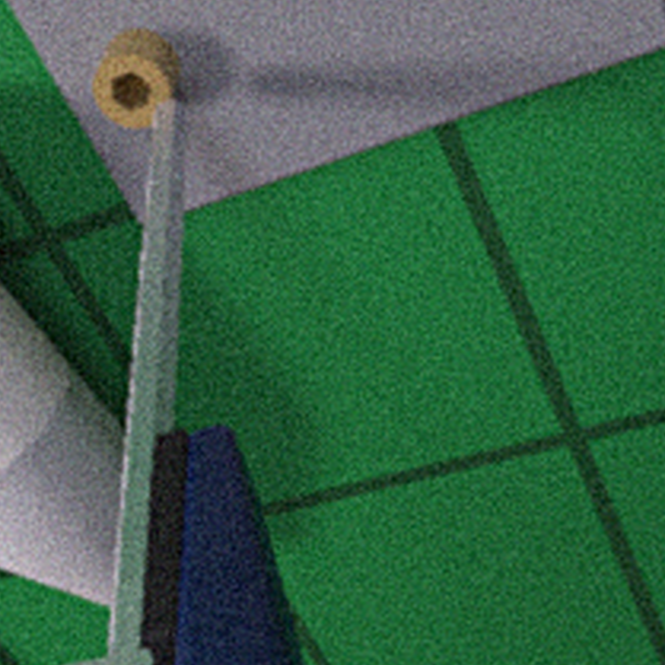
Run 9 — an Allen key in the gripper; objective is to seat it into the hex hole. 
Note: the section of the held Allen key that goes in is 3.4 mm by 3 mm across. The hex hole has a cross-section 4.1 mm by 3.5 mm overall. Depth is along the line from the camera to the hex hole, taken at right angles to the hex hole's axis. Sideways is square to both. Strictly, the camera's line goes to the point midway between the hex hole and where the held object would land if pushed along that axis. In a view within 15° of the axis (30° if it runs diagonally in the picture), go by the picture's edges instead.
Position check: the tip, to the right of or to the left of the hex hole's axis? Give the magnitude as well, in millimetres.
4.1 mm right
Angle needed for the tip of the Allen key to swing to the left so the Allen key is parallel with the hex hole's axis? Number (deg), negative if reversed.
-7.2
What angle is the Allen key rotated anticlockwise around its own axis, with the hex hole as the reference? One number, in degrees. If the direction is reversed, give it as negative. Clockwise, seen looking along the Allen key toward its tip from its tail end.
-9.3
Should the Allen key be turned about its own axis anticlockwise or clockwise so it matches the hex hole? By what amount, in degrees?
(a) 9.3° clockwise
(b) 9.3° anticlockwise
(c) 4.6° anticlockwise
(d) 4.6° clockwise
b
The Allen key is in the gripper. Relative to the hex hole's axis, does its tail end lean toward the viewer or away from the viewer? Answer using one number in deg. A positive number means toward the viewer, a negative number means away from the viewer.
+6.4
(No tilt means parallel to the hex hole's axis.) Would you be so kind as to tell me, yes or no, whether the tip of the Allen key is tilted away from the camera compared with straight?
Yes
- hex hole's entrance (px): (131, 92)
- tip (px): (171, 114)
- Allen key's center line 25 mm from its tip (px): (161, 259)
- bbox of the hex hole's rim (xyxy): [113, 73, 150, 110]
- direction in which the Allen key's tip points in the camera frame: [0.00, -0.68, 0.73]
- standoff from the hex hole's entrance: 1.7 mm
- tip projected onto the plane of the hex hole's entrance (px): (174, 105)
